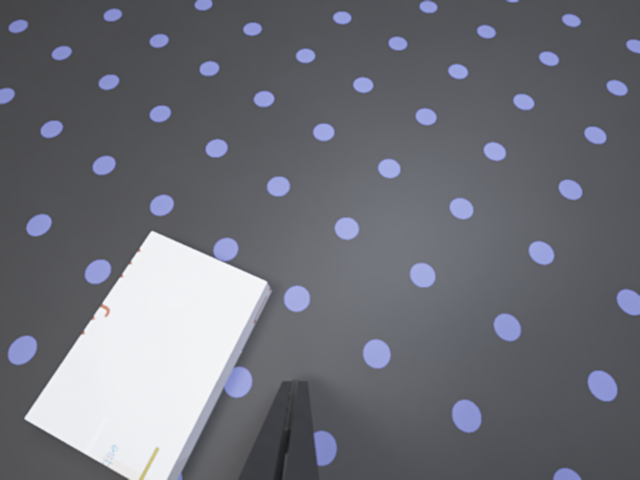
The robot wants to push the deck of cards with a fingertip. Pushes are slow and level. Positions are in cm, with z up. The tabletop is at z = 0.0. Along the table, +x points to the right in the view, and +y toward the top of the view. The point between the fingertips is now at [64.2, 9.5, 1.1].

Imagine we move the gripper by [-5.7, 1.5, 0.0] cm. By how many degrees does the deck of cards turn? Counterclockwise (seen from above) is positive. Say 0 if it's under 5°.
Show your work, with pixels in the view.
The push goes from [295, 388] to [170, 352].
In the view, it goes mostly left.
The center of mass is at [163, 346].
The push's line passes through the center of mass.
Pushing left, through the center of mass, slides it with almost no turn.
Answer: 0

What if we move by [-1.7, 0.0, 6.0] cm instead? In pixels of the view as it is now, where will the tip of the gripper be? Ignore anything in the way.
[217, 402]

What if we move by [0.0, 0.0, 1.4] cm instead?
[293, 391]

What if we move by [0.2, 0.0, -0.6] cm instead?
[300, 388]

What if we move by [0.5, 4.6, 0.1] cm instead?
[308, 284]
